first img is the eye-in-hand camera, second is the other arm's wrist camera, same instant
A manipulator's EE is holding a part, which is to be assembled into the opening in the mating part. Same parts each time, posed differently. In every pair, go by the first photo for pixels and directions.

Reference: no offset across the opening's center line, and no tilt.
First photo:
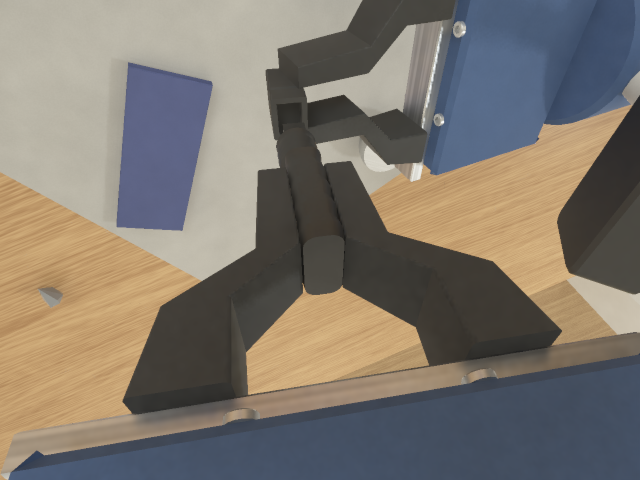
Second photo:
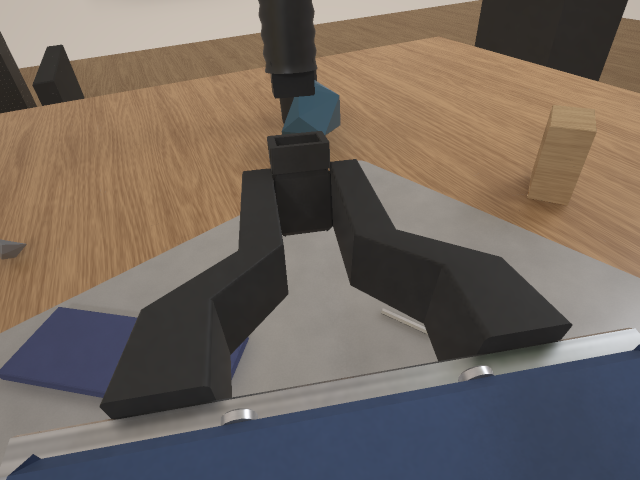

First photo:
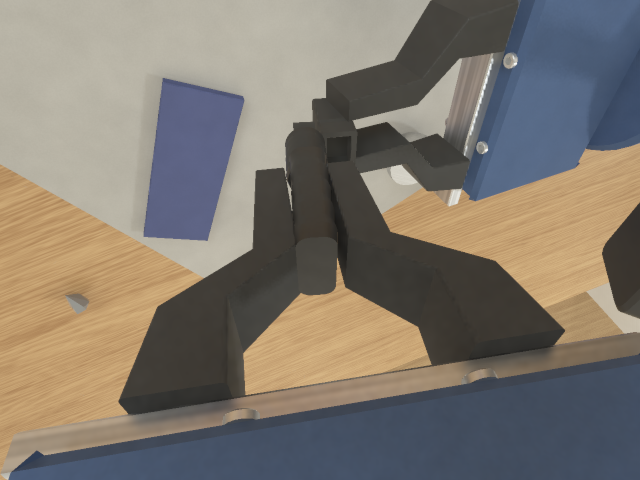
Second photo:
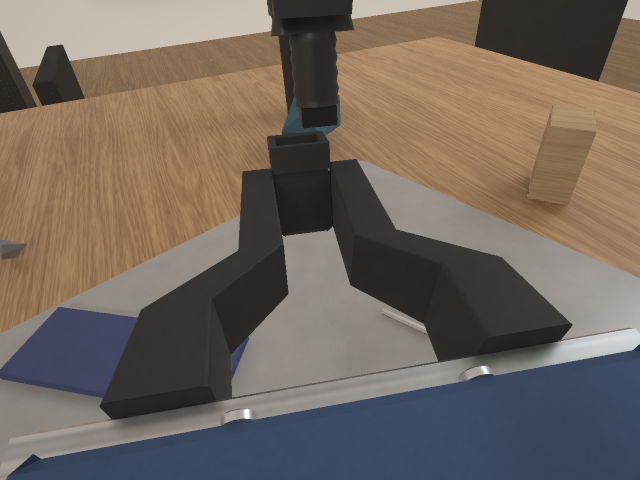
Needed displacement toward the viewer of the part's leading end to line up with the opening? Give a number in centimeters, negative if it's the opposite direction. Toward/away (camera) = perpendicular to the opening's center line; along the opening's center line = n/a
-0.9
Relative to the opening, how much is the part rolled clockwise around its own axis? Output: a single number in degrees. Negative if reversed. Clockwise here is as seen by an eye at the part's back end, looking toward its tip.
0
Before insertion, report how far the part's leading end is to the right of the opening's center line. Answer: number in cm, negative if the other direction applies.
-0.9
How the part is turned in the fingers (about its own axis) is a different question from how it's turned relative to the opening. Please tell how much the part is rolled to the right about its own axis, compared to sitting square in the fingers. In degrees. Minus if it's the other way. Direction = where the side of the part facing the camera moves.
0
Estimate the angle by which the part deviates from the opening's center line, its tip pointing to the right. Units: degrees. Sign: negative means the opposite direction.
3
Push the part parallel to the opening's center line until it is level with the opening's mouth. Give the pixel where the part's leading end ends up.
[304, 134]
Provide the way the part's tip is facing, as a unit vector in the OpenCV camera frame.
[-0.08, -0.72, 0.69]
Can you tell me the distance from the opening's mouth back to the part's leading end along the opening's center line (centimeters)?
0.0 cm
